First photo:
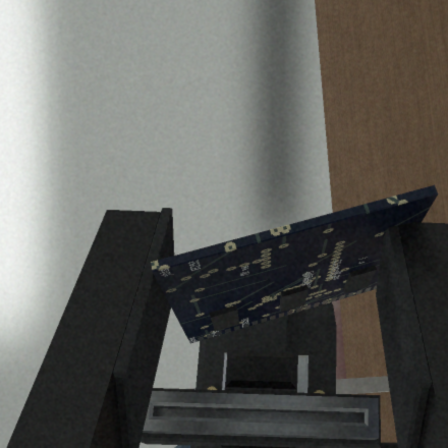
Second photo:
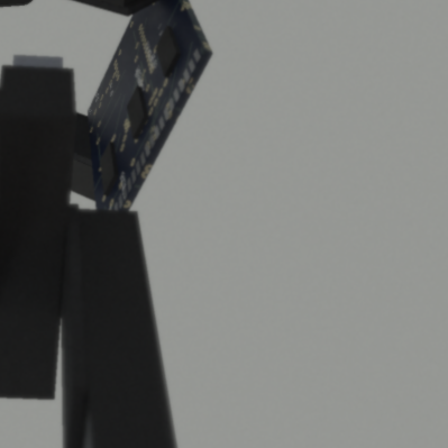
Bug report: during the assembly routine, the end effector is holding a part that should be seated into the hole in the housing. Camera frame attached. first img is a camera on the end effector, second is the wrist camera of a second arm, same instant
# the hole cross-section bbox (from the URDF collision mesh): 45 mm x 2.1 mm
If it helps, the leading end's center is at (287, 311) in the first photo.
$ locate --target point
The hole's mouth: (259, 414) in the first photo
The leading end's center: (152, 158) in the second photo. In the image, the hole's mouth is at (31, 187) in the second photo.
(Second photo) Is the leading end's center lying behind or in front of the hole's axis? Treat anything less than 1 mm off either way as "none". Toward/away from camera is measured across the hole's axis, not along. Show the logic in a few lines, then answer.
Leading end at (152, 158), hole at (31, 187)
Gap along the axis ≈ 2.8 mm
Pushed straight in, it lands at (154, 167)
Its miss has a component of 9.9 px toward the viewer
Scale that way ≈ 4.79 px/mm
Offset = 9.9 / 4.79 = 2.1 mm
=> in front
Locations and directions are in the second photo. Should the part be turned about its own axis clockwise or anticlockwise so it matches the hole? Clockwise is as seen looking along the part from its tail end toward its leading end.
clockwise
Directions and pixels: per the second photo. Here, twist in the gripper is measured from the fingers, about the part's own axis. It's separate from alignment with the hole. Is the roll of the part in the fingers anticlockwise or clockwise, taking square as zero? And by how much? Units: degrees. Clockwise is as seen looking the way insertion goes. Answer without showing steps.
18° anticlockwise
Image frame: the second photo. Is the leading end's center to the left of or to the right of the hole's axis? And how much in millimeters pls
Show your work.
Leading end at (152, 158), hole at (31, 187)
Gap along the axis ≈ 2.8 mm
Pushed straight in, it lands at (154, 167)
Its miss has a component of 123.7 px to the right
Scale that way ≈ 5.67 px/mm
Offset = 123.7 / 5.67 = 21.8 mm
=> 21.8 mm right
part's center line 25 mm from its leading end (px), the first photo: (291, 282)
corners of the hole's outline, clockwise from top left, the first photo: (153, 405), (364, 412), (365, 422), (152, 416)
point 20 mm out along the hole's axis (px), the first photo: (257, 403)
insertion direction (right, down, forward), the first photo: [-0.04, 0.43, 0.90]
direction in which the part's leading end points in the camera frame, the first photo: [-0.05, 0.43, 0.90]
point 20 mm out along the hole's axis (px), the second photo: (34, 132)
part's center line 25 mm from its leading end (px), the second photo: (138, 95)
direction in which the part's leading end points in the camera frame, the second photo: [0.01, 0.48, -0.88]
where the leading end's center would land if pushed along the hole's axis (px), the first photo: (287, 314)
